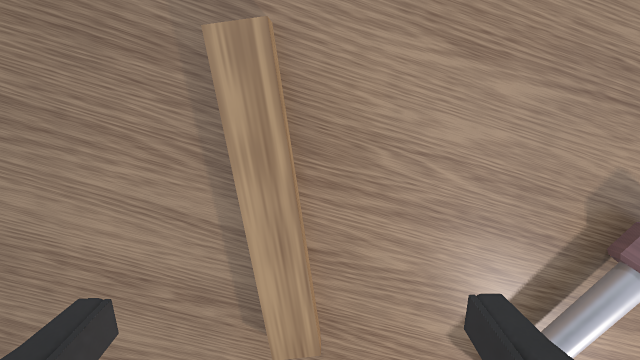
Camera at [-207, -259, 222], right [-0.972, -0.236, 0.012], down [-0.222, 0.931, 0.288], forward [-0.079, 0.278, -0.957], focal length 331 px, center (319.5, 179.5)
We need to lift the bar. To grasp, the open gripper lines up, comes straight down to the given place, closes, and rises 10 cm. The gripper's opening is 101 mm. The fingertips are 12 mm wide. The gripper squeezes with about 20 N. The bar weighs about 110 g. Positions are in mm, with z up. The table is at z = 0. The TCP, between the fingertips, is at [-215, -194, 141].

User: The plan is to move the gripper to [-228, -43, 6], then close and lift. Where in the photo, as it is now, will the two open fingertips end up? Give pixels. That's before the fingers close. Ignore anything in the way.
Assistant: [216, 357] and [341, 356]

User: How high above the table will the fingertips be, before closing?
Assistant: 6 mm

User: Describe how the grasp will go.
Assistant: The fingers miss it, and close on air.

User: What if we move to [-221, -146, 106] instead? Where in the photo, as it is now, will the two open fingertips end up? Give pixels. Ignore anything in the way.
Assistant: [169, 354] and [402, 351]

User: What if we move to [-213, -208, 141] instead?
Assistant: [111, 274] and [475, 270]

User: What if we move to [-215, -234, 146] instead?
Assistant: [114, 193] and [533, 189]
